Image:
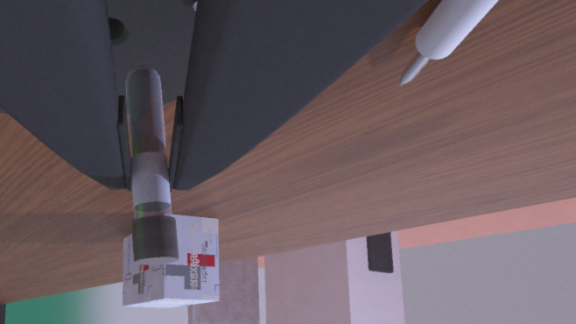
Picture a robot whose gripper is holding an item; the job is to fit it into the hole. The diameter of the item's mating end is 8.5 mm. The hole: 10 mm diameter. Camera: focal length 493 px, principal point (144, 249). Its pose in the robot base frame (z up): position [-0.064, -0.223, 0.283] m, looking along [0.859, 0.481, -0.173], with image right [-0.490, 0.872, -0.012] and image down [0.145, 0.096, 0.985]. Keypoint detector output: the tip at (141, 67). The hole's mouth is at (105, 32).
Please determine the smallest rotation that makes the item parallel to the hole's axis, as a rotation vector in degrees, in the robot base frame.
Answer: [4, 3, 0]

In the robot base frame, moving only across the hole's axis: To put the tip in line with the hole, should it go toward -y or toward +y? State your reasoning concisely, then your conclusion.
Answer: Move to the right ≈ -9.1 mm, along [-0.44, 0.90, 0.00]
Move further from the camera ≈ 1.3 mm, along [0.90, 0.44, 0.00]
y: -9.1 × 0.9 + 1.3 × 0.44 = -7.6 mm
So: -y

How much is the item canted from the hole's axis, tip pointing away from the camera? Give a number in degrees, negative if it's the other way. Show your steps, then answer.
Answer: If it were straight, the item would be seen about 60° from end-on
It's seen about 59° from end-on
Its back end leans 60 - 59 = 1° nearer to the camera, so its tip points further from the camera
So: 1

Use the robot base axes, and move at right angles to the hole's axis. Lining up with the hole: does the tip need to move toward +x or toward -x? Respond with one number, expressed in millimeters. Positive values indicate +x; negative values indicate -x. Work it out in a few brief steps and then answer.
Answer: Move to the right ≈ -9.1 mm, along [-0.44, 0.90, 0.00]
Move further from the camera ≈ 1.3 mm, along [0.90, 0.44, 0.00]
x: -9.1 × -0.44 + 1.3 × 0.9 = 5.2 mm
So: 5.2

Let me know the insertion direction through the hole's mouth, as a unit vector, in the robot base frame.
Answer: [0.00, 0.00, -1.00]

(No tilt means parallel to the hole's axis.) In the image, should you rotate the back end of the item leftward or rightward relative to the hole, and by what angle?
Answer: Leftward, 5°

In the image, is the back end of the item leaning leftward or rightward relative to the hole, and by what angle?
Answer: Rightward, 5°

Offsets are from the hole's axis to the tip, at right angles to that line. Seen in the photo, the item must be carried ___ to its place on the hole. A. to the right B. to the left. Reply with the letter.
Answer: B

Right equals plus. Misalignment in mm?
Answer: 9.1 mm

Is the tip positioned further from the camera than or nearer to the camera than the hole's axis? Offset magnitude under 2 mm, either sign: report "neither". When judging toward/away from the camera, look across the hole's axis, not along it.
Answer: neither

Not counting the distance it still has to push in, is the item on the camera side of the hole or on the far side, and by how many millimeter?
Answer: On the camera side, 1.3 mm.
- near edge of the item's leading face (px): (142, 63)
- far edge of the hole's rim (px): (105, 43)
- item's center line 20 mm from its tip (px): (147, 145)
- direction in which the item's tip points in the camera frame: [-0.07, -0.98, 0.18]
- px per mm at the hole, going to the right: 4.1
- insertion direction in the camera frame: [0.01, -0.98, 0.17]
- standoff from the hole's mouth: 10.0 mm
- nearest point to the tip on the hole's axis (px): (104, 69)
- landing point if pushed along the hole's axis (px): (142, 30)
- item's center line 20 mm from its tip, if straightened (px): (140, 146)
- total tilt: 5°
